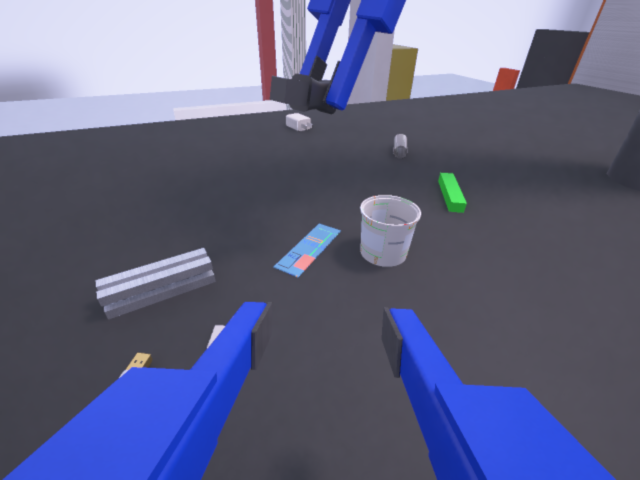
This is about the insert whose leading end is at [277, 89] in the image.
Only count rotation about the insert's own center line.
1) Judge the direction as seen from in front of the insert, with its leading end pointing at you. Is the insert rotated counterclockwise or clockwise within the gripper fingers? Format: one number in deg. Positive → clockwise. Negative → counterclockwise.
-3
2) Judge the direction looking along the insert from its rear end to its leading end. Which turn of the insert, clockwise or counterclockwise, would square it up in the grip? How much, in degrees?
Counterclockwise, 3 degrees
